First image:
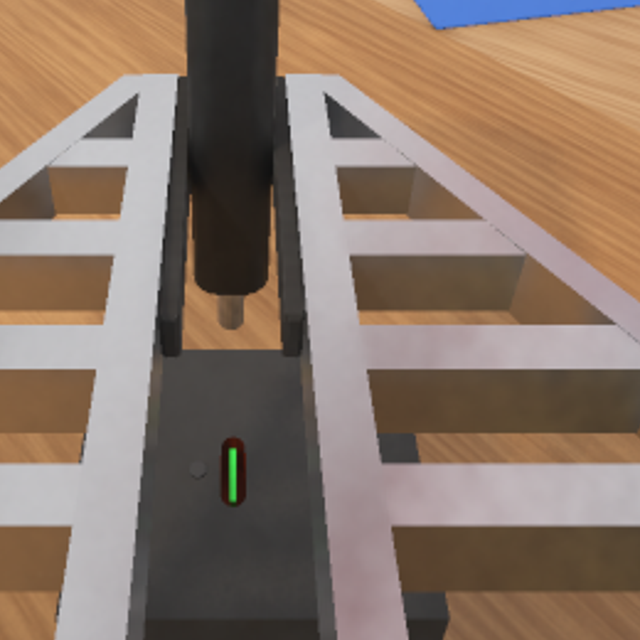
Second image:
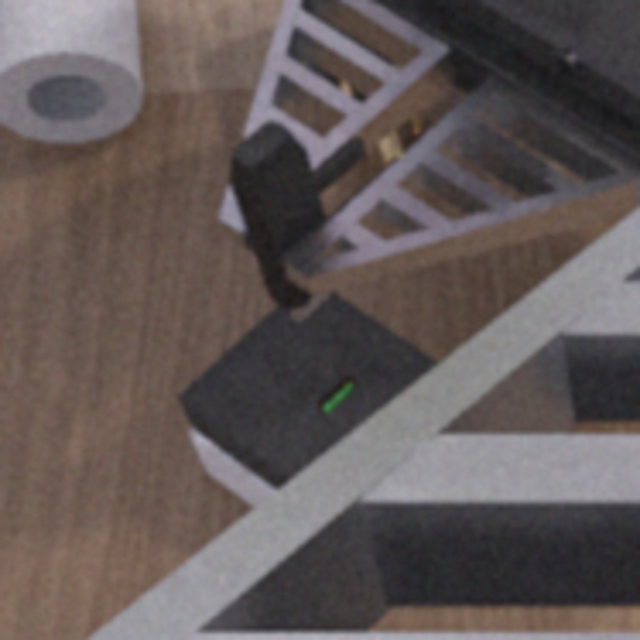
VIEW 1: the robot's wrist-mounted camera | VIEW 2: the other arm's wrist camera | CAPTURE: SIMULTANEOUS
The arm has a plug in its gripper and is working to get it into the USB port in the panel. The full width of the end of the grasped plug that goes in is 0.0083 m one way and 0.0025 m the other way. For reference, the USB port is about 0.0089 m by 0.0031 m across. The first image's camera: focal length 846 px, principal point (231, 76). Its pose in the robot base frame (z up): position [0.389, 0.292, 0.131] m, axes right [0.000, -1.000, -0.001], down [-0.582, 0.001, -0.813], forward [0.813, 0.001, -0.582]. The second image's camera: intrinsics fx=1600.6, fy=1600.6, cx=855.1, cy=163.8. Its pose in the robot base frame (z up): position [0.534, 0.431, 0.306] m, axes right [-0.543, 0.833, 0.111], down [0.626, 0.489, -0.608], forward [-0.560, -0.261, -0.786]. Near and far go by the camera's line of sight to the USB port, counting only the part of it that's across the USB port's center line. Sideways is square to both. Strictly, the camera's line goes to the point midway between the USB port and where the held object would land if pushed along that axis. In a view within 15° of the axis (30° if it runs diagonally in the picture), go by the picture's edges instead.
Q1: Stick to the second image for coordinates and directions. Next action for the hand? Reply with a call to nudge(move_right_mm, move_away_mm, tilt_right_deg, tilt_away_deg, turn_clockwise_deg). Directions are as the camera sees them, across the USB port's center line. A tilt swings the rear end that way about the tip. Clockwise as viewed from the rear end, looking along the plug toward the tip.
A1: nudge(-0.1, 0.2, 1, 0, 0)

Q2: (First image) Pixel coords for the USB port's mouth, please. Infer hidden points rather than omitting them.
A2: (233, 470)

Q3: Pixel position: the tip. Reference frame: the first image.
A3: (230, 297)

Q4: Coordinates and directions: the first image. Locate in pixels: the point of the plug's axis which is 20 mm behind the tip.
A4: (231, 143)

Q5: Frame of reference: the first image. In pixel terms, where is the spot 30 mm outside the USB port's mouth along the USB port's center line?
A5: (233, 310)

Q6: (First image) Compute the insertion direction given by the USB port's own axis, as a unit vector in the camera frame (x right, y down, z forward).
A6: [0.00, 0.81, 0.58]

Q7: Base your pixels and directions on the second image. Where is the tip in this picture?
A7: (311, 304)

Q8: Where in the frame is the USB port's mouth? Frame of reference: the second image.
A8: (337, 394)

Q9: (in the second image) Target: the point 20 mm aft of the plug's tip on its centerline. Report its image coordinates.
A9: (291, 238)

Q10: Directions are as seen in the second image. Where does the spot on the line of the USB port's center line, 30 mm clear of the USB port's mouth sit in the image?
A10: (312, 309)

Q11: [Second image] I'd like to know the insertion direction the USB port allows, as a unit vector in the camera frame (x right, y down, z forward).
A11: [-0.11, 0.61, 0.79]

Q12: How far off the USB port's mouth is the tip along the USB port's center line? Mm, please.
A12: 31.9 mm

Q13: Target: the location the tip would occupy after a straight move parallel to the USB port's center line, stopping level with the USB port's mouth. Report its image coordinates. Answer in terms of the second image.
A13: (338, 395)

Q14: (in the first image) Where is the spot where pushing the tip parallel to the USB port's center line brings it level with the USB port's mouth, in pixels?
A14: (231, 470)

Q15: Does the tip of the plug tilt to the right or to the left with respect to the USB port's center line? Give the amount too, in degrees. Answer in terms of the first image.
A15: 0°
